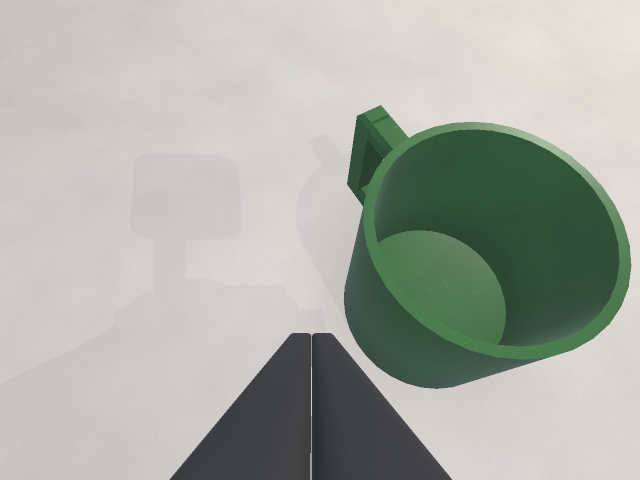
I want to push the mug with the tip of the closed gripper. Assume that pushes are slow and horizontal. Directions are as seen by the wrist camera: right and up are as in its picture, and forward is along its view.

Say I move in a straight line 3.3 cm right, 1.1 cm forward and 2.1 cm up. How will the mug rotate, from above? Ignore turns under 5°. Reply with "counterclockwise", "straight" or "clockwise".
straight

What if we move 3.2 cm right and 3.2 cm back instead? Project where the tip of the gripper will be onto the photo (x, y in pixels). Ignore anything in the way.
(440, 375)

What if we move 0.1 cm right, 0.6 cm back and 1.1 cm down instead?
(315, 380)
